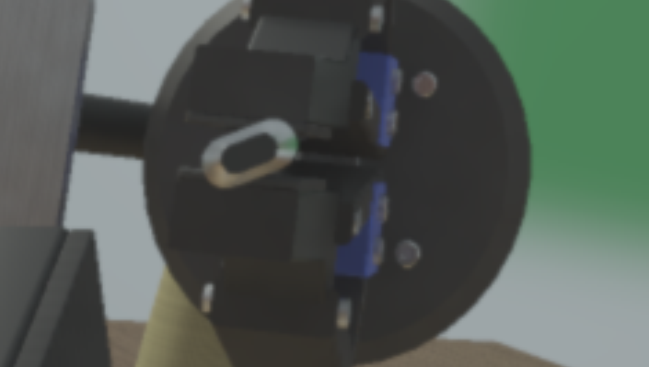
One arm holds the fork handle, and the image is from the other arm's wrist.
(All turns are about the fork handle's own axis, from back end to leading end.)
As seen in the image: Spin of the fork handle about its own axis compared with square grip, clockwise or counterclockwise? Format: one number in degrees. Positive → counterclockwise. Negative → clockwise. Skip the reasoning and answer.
27
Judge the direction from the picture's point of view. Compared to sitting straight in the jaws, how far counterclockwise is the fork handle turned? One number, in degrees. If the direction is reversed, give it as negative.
27
